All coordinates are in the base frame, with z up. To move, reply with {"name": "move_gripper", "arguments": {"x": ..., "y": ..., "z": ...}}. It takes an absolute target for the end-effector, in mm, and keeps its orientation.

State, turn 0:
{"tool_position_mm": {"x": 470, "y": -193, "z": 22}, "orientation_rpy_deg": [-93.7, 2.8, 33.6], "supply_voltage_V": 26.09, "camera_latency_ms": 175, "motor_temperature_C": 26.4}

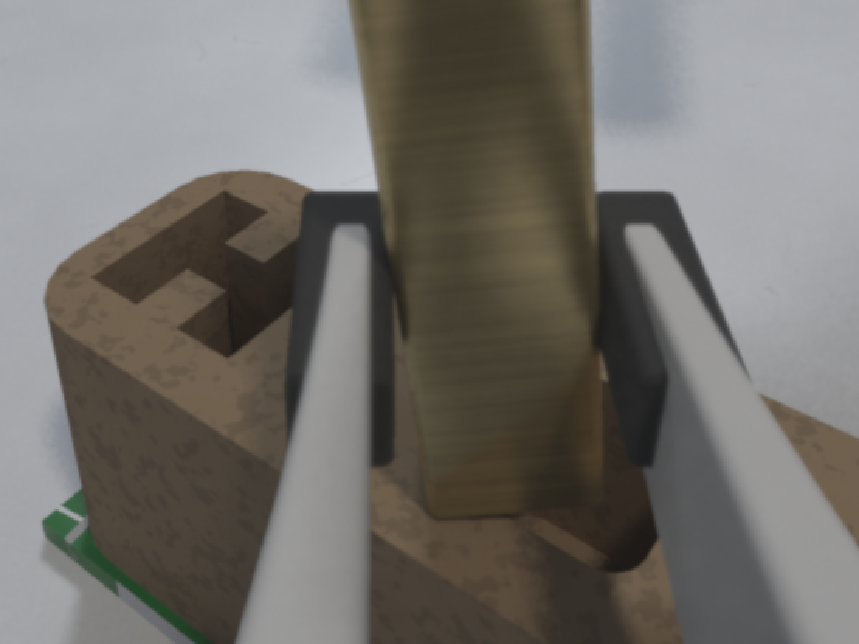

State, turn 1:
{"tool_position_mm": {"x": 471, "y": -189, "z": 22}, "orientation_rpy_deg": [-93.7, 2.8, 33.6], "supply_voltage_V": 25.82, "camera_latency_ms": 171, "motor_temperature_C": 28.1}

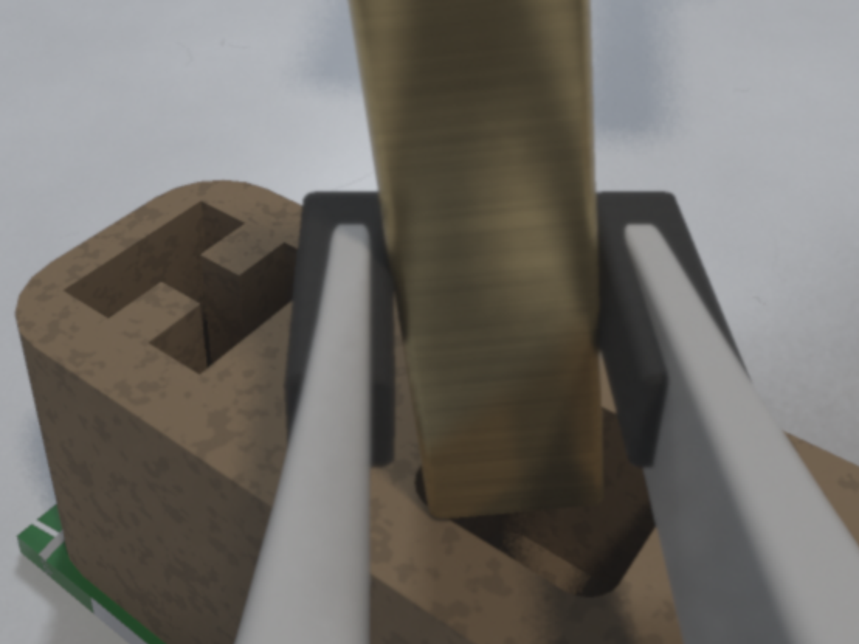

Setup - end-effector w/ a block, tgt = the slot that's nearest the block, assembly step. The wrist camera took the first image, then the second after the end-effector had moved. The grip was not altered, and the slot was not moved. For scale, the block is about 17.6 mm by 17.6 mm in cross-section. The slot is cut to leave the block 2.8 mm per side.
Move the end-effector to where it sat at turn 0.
{"name": "move_gripper", "arguments": {"x": 470, "y": -193, "z": 22}}
